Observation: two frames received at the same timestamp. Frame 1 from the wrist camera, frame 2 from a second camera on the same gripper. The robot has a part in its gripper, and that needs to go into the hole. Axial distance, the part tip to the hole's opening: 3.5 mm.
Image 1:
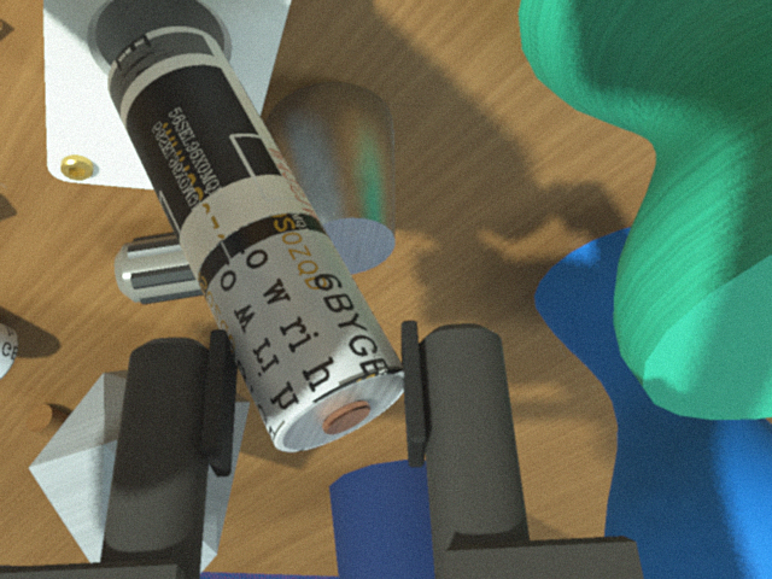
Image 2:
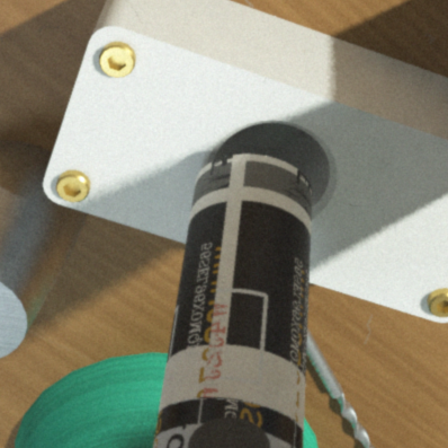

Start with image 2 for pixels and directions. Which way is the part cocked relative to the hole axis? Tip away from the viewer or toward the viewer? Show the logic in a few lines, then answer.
Tip at (253, 188)
30 mm back along its center line: (237, 350)
If it were straight, that would be at (255, 309)
The difference has a component of 49.8 px away from the viewer
At about 5.07 px/mm, that's 49.8 / 5.07 = 9.8 mm
Its rear end leans asin(9.8 / 30) = 19° that way, so its tip points toward the viewer
So: Toward
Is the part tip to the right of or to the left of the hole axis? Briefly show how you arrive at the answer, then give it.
Tip at (253, 188), hole at (270, 177)
Gap along the axis ≈ 3.5 mm
Pushed straight in, it lands at (253, 177)
Its miss has a component of 17.3 px to the left
Scale that way ≈ 5.47 px/mm
Offset = 17.3 / 5.47 = 3.2 mm
So: Left
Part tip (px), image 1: (166, 74)
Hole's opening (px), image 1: (161, 46)
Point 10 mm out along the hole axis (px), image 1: (161, 87)
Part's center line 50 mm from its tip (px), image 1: (285, 300)
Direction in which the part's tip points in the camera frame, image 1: [-0.47, -0.79, 0.40]
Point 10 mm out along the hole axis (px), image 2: (272, 211)
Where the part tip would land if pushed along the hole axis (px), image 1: (166, 60)
